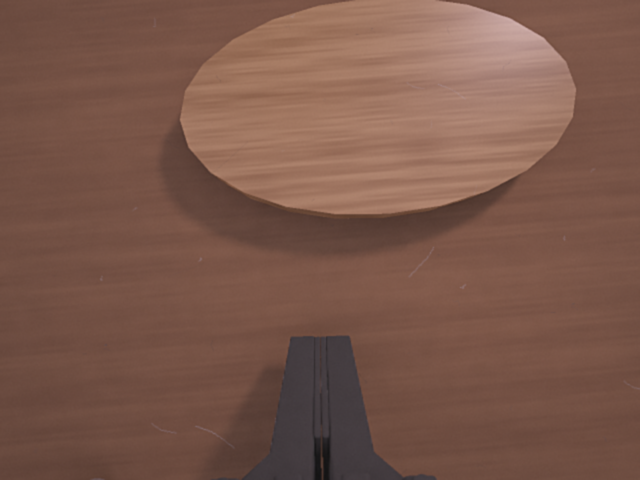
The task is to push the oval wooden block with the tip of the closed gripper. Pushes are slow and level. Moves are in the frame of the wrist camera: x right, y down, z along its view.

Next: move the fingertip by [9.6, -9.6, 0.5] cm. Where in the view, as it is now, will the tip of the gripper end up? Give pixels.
[560, 116]

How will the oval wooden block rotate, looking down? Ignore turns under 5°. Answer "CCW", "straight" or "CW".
CCW

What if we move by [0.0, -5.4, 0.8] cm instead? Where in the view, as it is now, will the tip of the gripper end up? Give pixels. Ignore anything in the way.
[320, 221]

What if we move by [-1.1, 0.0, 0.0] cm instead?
[292, 360]
